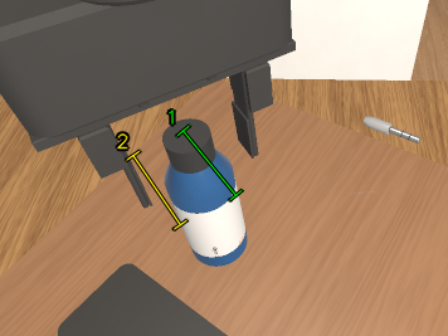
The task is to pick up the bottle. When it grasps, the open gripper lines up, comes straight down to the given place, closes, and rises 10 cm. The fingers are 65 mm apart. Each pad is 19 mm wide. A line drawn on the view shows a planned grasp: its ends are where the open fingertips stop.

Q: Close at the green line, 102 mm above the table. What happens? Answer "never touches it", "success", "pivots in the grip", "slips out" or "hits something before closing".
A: success
